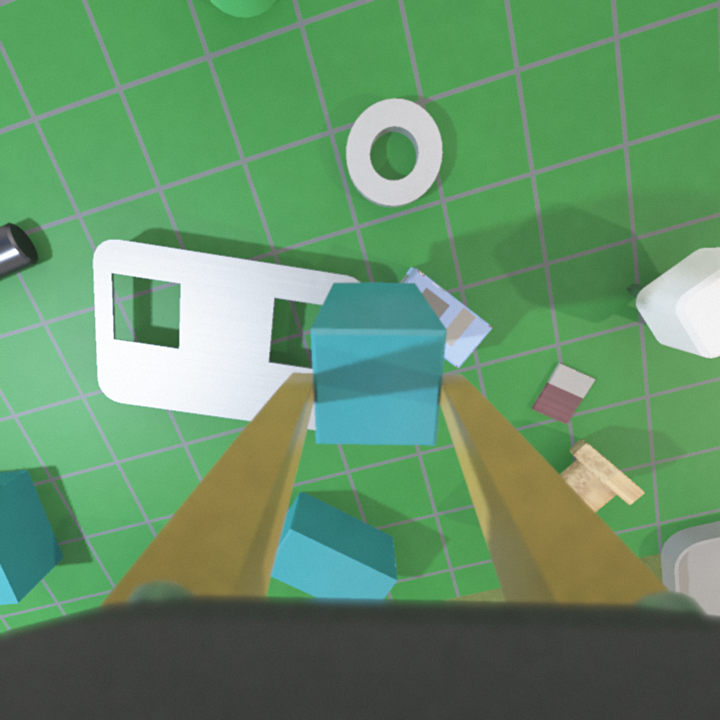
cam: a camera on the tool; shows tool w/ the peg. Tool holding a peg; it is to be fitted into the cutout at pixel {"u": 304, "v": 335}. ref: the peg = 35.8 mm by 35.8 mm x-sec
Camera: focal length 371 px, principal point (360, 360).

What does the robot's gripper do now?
Swing the peg's tail end 6° toward the top of the picture, pivoting on its leading end. Turn it 8° clockwise, as seen from its tail end. Move the peg 36.3 mm left and 12.5 mm toward the bottom of the picture. Then guide it straight in.
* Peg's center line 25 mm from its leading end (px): (374, 338)
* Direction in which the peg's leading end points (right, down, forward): [0.02, -0.37, 0.93]
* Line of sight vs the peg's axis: 16°
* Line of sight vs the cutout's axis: 15°
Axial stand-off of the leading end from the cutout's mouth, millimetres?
Can't tell exactly when looking along the axis: probably 23 to 44 mm. A side view would settle it.
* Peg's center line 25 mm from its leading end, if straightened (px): (375, 332)
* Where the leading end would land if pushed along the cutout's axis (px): (372, 312)
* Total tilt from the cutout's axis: 6°
